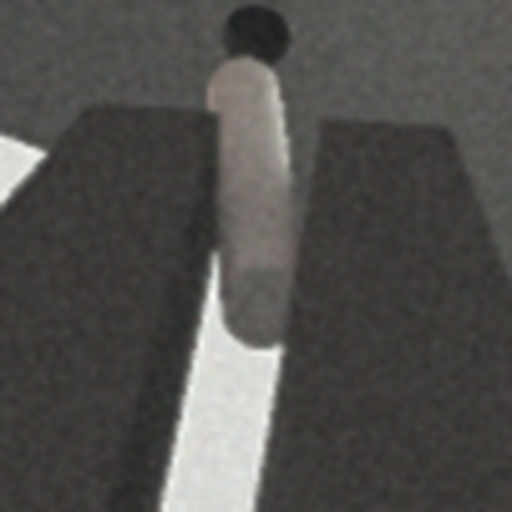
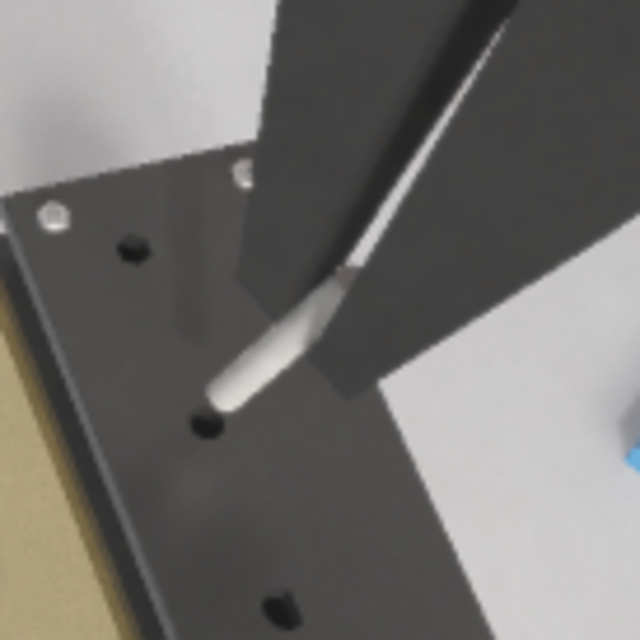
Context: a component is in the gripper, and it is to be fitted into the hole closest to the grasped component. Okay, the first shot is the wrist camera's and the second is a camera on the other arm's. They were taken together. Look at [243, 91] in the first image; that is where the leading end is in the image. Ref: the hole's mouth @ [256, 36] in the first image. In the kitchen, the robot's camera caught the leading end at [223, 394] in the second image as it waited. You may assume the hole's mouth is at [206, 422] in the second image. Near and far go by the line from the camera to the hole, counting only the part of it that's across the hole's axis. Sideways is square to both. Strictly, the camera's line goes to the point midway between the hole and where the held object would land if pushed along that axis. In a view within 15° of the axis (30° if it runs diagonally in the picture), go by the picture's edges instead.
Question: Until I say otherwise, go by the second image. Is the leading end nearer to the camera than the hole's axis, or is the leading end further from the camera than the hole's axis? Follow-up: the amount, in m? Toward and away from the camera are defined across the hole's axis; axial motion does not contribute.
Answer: Further, 0.0001 m

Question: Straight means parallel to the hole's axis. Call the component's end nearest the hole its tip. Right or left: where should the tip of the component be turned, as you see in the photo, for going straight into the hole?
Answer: right

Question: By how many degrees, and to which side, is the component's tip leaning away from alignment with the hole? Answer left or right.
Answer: 11 degrees, left
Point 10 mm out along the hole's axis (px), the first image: [239, 105]
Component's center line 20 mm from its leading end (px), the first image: [254, 208]
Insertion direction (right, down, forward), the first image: [0.06, -0.32, 0.95]
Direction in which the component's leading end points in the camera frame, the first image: [-0.09, -0.18, 0.98]
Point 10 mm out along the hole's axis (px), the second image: [226, 389]
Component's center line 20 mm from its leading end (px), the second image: [299, 329]
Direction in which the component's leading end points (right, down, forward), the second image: [-0.27, 0.43, 0.86]
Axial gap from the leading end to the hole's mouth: 0.0083 m
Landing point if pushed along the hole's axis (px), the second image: [207, 422]
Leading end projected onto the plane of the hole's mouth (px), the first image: [256, 35]

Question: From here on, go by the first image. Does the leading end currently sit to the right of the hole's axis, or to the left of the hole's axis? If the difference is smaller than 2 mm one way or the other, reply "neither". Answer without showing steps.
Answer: neither

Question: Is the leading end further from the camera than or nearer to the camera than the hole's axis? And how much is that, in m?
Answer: Nearer, 0.0001 m
